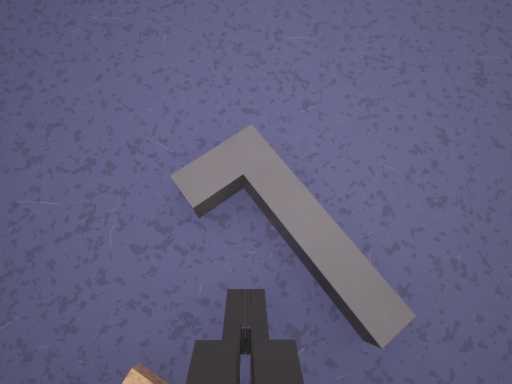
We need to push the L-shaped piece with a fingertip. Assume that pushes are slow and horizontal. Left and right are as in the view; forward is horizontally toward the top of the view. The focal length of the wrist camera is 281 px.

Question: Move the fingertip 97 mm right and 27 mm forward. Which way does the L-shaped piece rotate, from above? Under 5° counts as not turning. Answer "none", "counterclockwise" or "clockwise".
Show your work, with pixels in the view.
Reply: The push goes from (245, 300) to (396, 255).
In the view, it goes mostly right.
The center of mass is at (284, 217).
The push's line passes below the center of mass.
Pushing right, below the center of mass, turns it counterclockwise.
Answer: counterclockwise
